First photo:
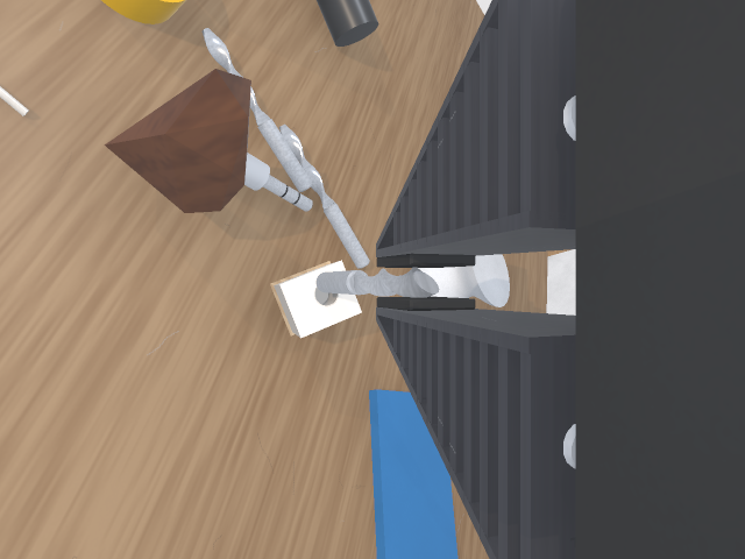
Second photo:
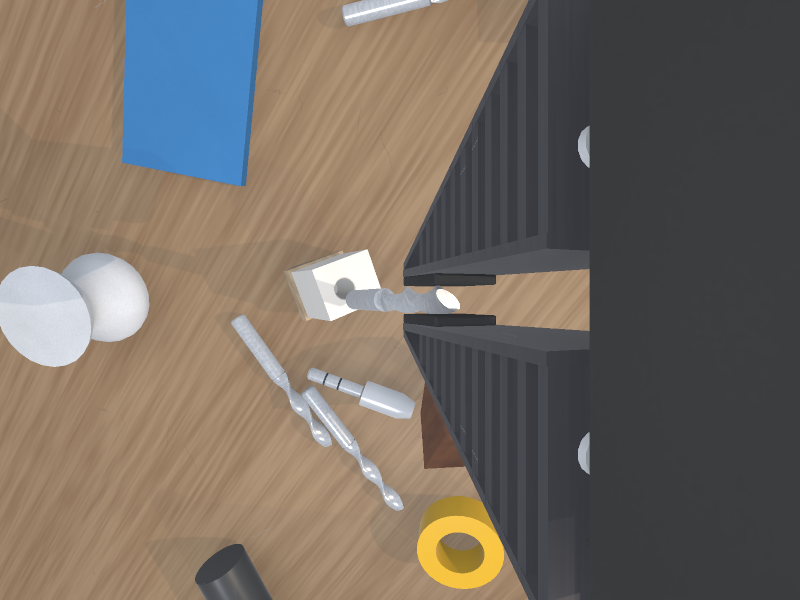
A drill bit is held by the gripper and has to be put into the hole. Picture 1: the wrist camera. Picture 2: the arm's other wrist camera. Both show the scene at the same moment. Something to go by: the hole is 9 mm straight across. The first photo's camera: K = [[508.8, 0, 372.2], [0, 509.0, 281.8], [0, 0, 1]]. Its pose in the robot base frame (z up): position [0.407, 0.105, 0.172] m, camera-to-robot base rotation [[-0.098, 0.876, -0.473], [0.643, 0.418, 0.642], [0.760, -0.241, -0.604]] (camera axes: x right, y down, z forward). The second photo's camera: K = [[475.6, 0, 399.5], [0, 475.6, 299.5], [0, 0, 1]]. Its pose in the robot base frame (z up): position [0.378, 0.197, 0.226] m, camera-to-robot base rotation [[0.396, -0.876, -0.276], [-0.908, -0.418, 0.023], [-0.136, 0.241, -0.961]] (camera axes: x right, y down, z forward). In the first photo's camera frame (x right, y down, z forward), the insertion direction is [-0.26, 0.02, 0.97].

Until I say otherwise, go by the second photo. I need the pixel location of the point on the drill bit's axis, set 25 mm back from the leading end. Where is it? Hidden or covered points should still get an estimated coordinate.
(373, 299)
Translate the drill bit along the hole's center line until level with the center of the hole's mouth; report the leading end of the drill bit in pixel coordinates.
(348, 299)
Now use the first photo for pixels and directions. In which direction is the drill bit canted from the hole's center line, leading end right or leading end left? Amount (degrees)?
7 degrees left
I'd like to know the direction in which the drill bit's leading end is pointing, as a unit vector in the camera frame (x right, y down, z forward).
[-0.37, 0.00, 0.93]
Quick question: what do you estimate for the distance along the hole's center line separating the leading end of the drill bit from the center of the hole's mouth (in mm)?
6.6
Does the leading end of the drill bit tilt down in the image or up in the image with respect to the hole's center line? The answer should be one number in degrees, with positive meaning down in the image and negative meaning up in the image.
-1
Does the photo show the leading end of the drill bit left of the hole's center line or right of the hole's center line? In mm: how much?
1.6 mm left
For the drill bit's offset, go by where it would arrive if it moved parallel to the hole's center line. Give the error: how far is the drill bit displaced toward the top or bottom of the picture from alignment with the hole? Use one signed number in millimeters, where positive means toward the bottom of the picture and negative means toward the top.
-4.6 mm
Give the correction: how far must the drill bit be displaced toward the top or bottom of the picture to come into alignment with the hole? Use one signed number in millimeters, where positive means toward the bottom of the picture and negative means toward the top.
+4.6 mm
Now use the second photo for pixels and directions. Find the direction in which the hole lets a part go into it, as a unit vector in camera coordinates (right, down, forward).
[-0.47, -0.02, 0.88]
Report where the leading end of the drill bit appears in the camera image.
(354, 299)
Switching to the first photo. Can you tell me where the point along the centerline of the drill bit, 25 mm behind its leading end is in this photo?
(346, 282)
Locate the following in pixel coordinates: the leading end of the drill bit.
(325, 282)
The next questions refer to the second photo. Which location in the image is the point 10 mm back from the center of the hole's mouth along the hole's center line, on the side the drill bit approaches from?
(354, 288)
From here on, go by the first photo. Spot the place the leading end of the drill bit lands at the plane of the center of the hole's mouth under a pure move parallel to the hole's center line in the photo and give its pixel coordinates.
(322, 282)
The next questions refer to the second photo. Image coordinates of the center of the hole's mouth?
(345, 288)
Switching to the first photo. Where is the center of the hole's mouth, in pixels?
(326, 294)
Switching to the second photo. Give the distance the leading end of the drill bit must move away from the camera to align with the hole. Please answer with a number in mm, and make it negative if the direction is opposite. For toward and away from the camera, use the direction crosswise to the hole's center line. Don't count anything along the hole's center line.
-1.6
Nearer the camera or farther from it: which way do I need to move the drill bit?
Nearer the camera.
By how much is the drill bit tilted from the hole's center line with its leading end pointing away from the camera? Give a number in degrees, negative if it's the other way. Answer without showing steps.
7
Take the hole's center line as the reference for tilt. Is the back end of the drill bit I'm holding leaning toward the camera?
Yes.
